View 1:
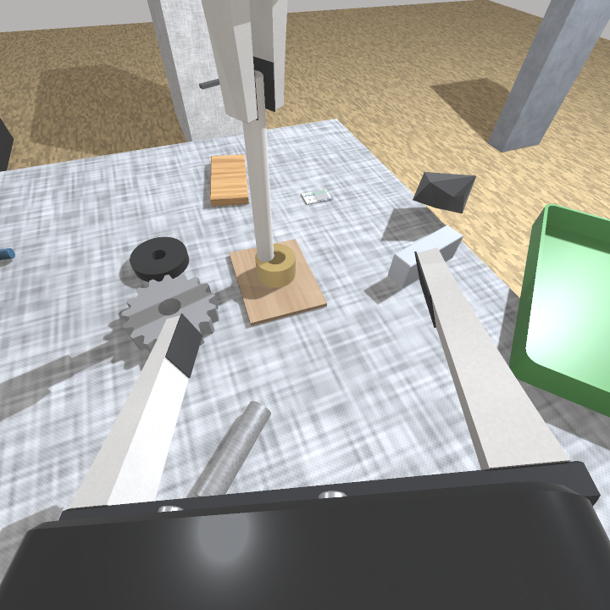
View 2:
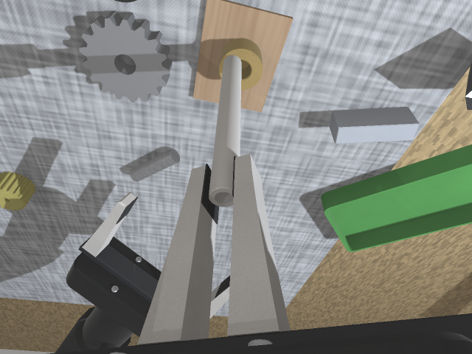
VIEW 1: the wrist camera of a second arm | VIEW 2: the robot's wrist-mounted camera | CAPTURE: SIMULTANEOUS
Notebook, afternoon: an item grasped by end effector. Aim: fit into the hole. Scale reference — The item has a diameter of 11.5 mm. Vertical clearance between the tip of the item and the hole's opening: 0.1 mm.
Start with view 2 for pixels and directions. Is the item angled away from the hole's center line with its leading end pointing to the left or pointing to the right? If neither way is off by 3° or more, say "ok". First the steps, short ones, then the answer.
Leading end at (232, 64)
50 mm back along its center line: (229, 108)
If it were straight, that would be at (229, 108)
The difference has a component of 0.0 px to the right
At about 1.94 px/mm, that's 0.0 / 1.94 = 0.0 mm
Its tail end leans asin(0.0 / 50) = 0° that way
Answer: ok

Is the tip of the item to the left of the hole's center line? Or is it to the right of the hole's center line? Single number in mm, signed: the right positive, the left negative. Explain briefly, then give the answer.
Leading end at (232, 64), hole at (240, 70)
Gap along the axis ≈ 0.1 mm
Pushed straight in, it lands at (232, 63)
Its miss has a component of 8.6 px to the left
Scale that way ≈ 1.57 px/mm
Offset = 8.6 / 1.57 = 5.5 mm
Answer: -5.5

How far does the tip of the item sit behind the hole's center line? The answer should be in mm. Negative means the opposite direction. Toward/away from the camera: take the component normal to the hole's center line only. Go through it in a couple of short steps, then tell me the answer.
View 2: leading end at (232, 64), hole at (240, 70)
View 1: leading end at (265, 256), hole at (275, 257)
Let g be the gap along the axis, d the offset away from view 2's camera, and s the offset to the right in view 2
s ≈ -5.5 mm
In view 2 it looks -3.8 mm out along the axis: 0.44 g + 0.9 d + 0.03 s = -3.8
In view 1 it looks 1.1 mm out along the axis: 0.73 g - 0.63 d + 0.28 s = 1.1
Solving: g = 0.1 mm, d = -4.1 mm
Answer: -4.1
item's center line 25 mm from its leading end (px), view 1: (263, 227)
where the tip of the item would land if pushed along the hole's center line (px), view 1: (265, 256)
